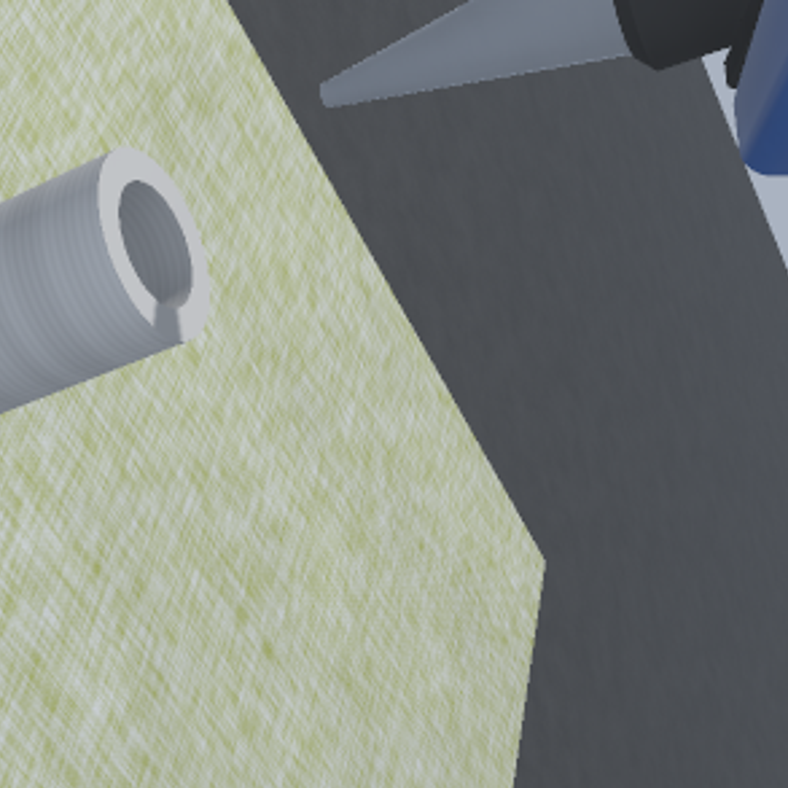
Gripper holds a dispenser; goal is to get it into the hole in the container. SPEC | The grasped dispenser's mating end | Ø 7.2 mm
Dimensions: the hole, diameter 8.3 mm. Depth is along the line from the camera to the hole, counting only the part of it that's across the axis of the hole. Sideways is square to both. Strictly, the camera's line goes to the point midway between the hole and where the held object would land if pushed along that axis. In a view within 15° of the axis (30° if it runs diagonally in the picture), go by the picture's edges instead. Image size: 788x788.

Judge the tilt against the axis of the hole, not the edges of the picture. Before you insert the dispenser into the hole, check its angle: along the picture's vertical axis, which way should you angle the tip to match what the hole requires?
Down
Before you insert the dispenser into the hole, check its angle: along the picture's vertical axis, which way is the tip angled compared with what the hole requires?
Up
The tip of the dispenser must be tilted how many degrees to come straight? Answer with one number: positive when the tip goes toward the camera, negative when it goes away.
-4°
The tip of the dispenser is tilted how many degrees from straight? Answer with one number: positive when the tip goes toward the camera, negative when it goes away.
+4°
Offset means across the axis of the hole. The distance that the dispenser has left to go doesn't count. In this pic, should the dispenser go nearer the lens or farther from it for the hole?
Nearer
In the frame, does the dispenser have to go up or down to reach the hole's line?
It has to go down in the frame.
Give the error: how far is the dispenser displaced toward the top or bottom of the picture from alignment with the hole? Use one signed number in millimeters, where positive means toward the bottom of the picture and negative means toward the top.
-4.2 mm
